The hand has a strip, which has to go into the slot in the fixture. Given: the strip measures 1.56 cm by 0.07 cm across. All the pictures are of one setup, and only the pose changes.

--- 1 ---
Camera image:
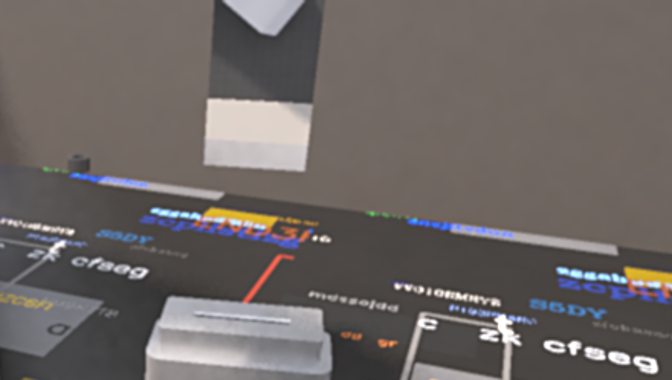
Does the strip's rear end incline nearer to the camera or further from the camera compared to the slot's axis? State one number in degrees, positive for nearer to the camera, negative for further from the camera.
0
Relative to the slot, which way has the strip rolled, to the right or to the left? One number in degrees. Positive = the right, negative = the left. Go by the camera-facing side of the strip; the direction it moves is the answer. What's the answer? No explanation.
0
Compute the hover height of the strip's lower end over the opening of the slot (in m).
0.0265 m

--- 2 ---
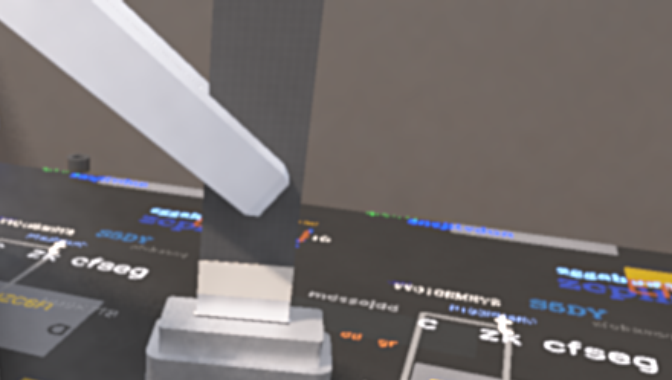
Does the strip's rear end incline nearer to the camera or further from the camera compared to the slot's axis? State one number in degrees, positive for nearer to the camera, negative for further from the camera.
0
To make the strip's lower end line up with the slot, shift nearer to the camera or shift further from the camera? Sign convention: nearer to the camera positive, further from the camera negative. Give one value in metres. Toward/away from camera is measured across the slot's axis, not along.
0.0000
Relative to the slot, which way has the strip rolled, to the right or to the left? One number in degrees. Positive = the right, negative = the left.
0
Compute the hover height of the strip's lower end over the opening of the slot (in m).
0.0001 m

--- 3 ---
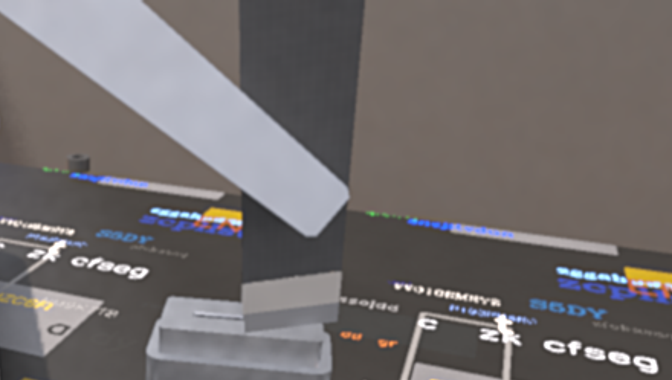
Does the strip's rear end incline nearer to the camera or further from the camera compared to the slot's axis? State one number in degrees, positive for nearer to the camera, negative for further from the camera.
13
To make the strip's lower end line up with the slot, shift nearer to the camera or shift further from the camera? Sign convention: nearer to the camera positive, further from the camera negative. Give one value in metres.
-0.0049
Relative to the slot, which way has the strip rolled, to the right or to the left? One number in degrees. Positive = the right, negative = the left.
14
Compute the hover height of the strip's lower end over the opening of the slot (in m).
0.0017 m

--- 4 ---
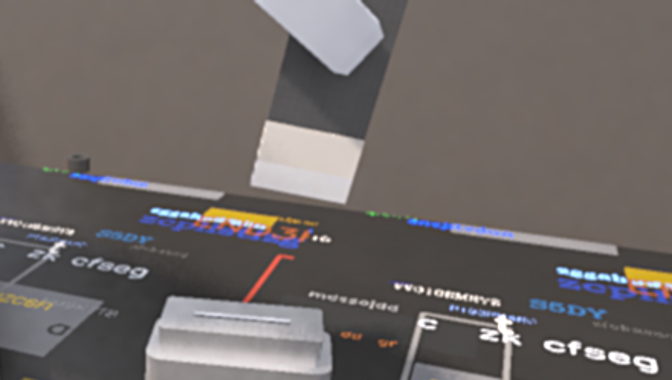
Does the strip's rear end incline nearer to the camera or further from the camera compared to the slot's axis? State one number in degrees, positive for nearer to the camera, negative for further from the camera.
-6
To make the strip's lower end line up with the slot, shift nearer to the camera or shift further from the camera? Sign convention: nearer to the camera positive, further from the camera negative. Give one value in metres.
0.0014
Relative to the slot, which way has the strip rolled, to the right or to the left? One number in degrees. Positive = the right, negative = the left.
11
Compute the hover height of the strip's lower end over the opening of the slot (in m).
0.0221 m

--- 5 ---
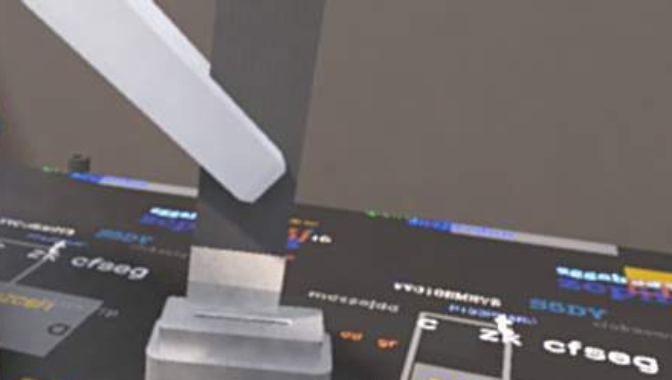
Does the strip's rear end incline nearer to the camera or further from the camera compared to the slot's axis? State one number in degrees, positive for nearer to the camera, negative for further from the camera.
-3
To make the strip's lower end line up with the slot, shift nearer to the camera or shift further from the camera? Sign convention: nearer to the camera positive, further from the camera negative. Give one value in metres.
0.0001
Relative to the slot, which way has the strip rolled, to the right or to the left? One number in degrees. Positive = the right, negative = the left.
0
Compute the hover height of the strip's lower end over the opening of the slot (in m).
0.0020 m
